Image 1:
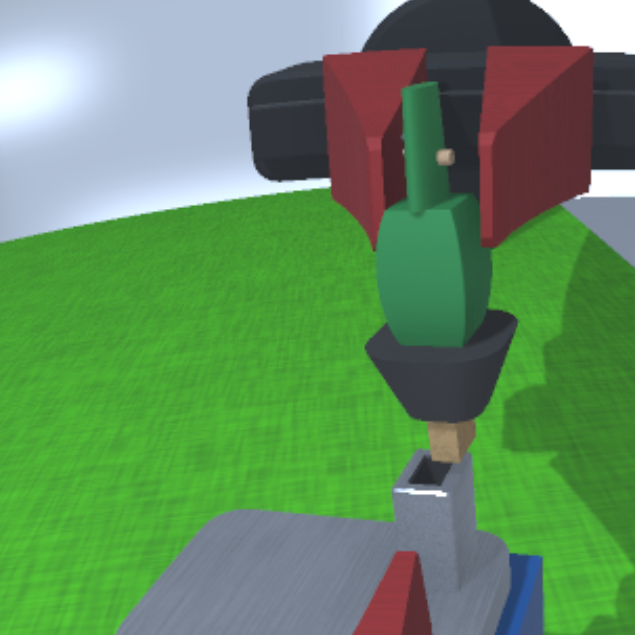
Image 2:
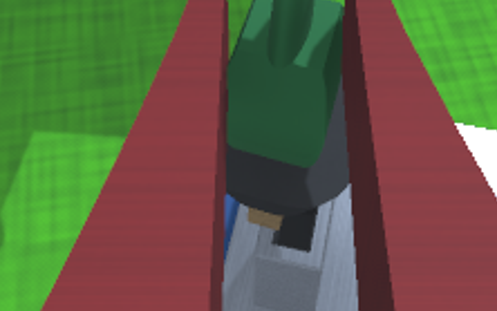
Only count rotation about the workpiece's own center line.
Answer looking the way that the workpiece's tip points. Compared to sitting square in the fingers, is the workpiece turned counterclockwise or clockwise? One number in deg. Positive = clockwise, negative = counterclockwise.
16
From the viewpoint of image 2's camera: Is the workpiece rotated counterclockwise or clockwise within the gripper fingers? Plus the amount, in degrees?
clockwise, 16 deg
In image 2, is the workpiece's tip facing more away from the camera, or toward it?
away
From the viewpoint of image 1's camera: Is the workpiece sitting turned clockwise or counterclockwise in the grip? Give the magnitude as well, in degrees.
clockwise, 16 deg
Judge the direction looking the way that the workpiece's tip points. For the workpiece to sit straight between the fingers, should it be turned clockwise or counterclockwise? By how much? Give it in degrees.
counterclockwise, 16 deg
